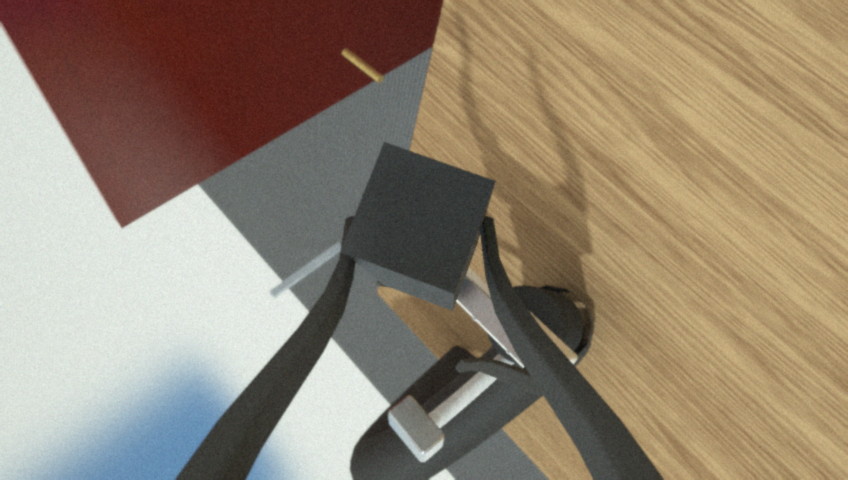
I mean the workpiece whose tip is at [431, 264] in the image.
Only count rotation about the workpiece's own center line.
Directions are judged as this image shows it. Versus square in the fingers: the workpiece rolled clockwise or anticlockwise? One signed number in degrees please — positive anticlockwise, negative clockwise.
-21
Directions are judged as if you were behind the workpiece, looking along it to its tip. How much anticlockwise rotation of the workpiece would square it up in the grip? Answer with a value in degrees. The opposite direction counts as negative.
21
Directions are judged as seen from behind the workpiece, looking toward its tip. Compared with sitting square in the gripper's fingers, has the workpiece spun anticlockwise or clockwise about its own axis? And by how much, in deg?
clockwise, 21 deg
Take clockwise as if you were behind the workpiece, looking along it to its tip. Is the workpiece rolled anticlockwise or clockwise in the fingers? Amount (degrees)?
clockwise, 21 deg
